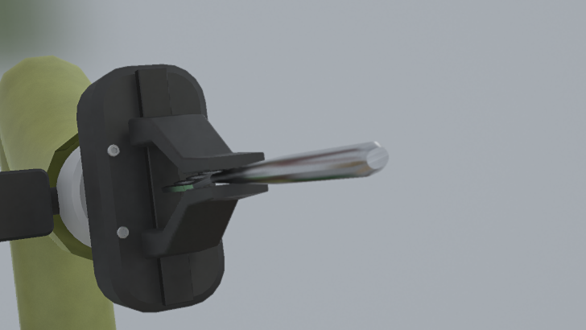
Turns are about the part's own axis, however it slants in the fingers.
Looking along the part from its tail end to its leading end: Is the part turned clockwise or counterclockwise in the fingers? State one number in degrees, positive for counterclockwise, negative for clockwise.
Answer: -15
